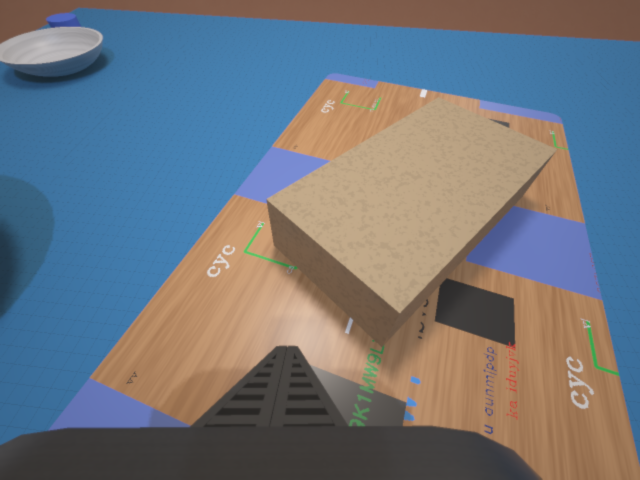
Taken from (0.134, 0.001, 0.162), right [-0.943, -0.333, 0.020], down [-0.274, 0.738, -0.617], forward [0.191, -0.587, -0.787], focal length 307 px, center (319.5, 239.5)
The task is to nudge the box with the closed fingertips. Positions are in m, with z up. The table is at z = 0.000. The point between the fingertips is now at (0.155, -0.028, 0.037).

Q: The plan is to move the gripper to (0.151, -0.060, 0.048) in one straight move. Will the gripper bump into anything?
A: No

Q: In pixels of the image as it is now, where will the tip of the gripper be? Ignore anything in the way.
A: (325, 287)

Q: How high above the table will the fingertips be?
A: 0.048 m

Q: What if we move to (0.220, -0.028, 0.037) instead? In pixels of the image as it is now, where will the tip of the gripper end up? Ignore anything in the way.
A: (147, 313)
